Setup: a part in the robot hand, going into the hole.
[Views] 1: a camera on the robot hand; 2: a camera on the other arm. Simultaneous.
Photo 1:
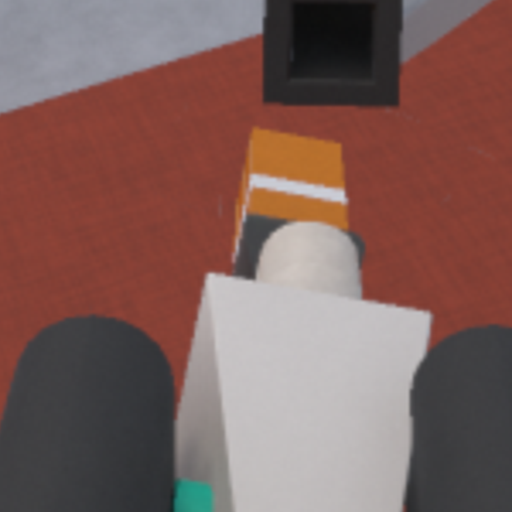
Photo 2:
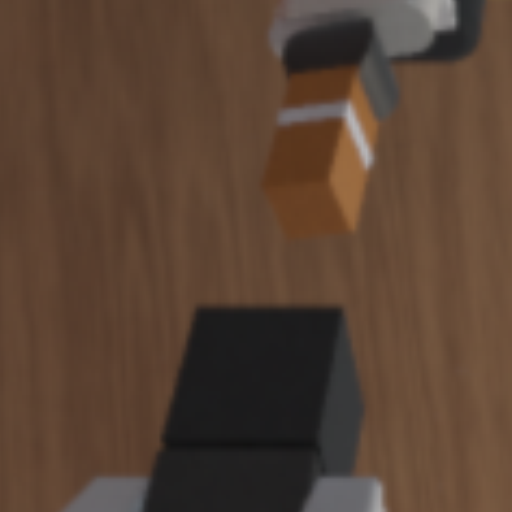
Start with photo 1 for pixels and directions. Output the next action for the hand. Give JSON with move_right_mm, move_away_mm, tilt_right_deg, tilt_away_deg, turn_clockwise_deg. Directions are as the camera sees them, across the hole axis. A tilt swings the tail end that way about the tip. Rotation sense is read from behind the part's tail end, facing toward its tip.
{"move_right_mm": 3.9, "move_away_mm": -2.0, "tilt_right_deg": -1, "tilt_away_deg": 1, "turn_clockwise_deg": -10}
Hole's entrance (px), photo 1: (332, 42)
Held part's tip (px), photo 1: (287, 174)
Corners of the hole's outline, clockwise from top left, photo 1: (291, 2), (374, 4), (372, 81), (290, 79)
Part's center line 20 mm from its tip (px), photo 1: (290, 283)
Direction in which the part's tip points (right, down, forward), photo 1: [0.00, -0.30, 0.95]
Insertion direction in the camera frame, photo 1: [0.02, -0.32, 0.95]
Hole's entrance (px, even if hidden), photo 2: (282, 358)
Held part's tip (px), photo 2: (307, 210)
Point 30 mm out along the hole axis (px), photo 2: (328, 151)
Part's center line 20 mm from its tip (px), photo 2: (338, 87)
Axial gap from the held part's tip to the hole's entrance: 25.4 mm
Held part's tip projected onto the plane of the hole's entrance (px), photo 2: (268, 388)
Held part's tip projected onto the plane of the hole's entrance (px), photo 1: (291, 61)
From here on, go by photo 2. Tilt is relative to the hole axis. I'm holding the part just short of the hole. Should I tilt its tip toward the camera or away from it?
Toward the camera.
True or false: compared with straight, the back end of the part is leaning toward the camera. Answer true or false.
true
